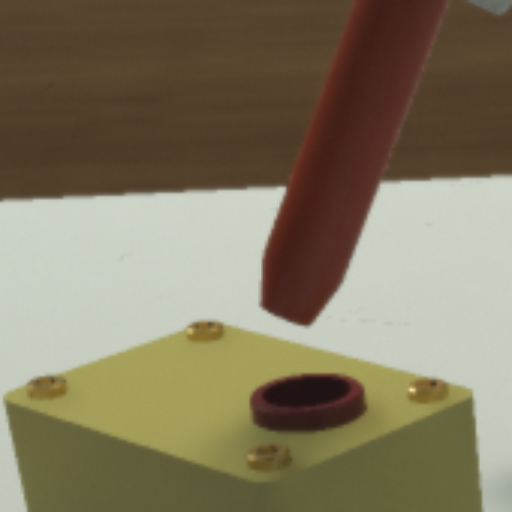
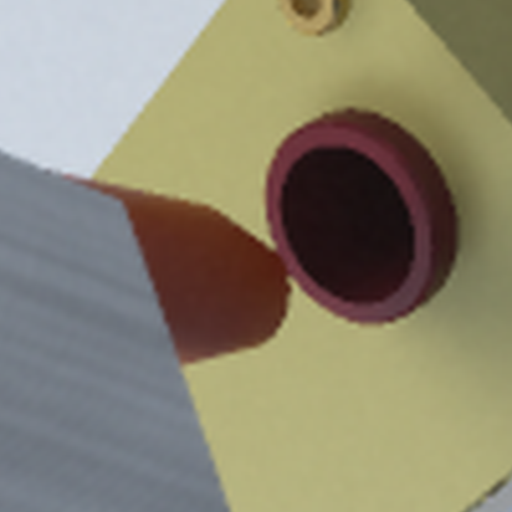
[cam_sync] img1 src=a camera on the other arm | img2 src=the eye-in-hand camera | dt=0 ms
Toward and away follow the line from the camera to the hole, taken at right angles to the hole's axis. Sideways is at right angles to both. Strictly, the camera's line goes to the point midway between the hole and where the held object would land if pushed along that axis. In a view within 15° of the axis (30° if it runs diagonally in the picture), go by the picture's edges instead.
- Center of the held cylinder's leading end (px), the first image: [285, 315]
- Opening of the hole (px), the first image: [306, 391]
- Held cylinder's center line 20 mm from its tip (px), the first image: [338, 173]
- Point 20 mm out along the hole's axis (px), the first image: [288, 246]
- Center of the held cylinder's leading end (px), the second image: [252, 296]
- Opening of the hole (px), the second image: [346, 225]
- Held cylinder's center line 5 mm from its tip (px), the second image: [202, 287]
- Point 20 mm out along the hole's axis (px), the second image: [171, 325]
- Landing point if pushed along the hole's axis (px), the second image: [341, 244]
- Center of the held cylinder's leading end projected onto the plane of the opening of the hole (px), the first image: [295, 390]
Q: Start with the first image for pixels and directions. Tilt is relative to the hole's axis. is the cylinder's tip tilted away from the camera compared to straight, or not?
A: no
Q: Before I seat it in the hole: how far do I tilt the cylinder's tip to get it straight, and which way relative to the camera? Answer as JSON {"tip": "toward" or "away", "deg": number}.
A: {"tip": "away", "deg": 5}
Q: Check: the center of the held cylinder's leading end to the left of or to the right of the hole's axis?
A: Left
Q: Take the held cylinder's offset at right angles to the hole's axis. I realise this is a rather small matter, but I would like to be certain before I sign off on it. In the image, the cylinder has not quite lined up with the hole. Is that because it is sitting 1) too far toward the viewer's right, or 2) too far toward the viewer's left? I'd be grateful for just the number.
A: 2
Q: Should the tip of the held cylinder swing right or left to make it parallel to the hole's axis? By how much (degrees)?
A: Right, 27°
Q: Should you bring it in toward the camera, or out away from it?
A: In toward the camera
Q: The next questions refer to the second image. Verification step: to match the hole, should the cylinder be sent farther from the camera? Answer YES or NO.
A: NO
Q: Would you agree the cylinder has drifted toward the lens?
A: No
